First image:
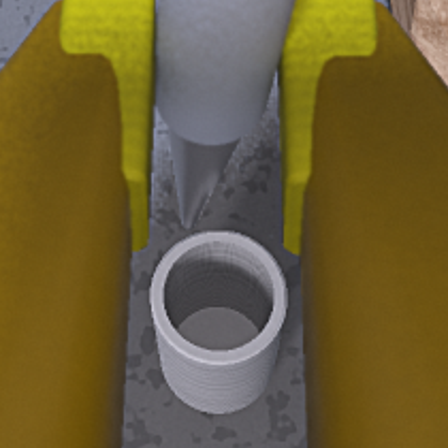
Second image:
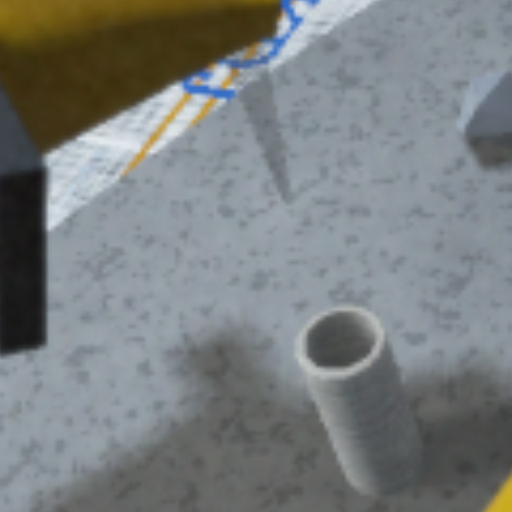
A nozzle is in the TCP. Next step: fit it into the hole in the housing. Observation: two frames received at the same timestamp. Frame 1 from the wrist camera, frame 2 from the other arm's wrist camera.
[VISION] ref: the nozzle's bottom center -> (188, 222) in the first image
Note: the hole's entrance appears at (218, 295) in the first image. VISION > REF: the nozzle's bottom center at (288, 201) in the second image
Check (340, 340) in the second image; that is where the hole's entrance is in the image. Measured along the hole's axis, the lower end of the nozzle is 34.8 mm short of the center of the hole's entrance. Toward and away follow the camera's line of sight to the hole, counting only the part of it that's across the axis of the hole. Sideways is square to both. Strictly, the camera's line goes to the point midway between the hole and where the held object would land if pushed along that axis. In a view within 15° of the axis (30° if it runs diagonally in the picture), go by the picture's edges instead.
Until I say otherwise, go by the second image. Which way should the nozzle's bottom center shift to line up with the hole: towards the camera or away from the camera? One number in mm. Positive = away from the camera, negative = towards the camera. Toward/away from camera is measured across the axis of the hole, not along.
-3
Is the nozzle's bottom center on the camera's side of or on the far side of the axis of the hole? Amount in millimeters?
3 mm to the far side
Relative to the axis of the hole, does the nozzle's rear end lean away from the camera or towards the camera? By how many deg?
3 deg towards
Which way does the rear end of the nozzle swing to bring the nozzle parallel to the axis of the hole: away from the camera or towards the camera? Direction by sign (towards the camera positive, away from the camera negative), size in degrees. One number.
-3
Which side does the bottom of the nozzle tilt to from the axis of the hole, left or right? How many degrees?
1 deg left
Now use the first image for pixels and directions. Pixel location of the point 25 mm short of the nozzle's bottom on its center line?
(200, 149)
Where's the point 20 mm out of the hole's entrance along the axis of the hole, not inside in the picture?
(219, 257)
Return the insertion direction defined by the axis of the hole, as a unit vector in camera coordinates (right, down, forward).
[0.07, 0.38, 0.92]
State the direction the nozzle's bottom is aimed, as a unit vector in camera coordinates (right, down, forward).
[0.01, 0.38, 0.93]
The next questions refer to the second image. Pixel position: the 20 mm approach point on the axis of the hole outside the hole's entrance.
(316, 269)
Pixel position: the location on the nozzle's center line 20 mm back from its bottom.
(263, 119)
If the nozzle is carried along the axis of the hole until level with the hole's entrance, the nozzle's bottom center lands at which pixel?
(332, 329)
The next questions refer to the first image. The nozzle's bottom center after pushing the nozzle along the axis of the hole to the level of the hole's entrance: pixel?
(192, 294)
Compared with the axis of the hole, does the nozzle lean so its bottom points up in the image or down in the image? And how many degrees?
0 deg
